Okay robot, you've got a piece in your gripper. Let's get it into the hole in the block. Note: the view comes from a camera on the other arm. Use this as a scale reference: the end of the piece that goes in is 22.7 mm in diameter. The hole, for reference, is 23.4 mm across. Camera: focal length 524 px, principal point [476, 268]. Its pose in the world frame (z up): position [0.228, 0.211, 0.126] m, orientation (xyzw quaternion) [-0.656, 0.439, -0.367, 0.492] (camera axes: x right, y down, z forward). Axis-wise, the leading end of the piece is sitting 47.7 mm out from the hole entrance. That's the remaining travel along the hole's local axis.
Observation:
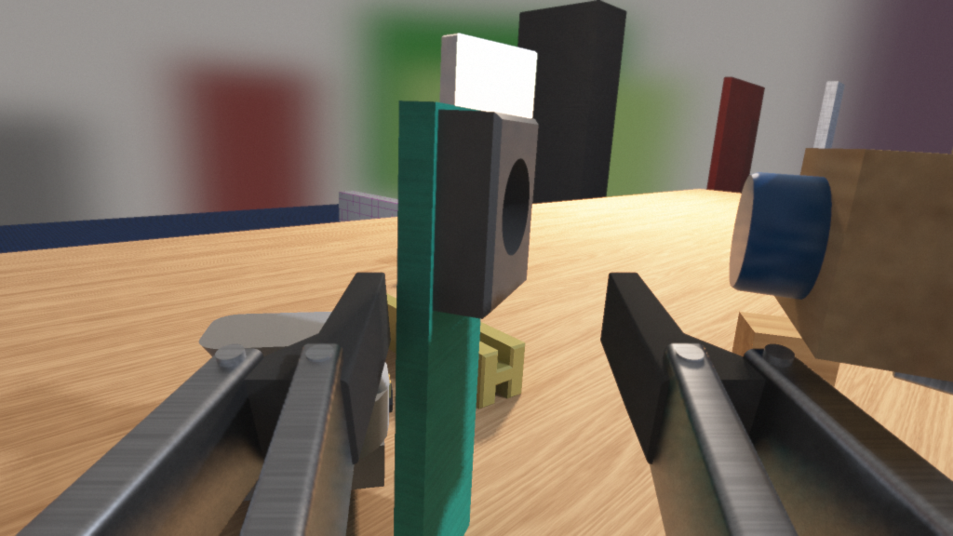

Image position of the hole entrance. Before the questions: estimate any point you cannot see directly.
[516, 207]
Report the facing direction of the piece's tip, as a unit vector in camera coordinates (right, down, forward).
[-0.94, -0.14, 0.32]
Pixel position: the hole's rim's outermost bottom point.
[511, 255]
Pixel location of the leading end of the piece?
[740, 231]
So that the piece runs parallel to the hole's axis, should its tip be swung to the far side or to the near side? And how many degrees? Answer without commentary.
0°
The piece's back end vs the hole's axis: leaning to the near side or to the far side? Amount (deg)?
0°
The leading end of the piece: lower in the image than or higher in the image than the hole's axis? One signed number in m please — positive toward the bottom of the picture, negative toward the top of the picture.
0.000
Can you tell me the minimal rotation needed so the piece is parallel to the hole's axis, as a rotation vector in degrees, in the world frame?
[-1, 0, 0]
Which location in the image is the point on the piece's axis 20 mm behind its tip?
[862, 244]
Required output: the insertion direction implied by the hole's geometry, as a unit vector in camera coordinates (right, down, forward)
[-0.94, -0.13, 0.32]
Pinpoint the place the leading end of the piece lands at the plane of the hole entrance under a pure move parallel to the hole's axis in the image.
[502, 208]
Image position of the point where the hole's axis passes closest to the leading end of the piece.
[733, 228]
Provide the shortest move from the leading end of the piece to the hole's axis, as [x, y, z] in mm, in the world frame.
[11.5, 0.0, -1.1]
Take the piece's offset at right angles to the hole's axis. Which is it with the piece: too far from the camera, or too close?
Too close to the camera, 12 mm.
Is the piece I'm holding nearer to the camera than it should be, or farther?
It's nearer than it should be.
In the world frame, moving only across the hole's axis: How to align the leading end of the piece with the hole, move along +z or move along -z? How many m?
0.001 m -z
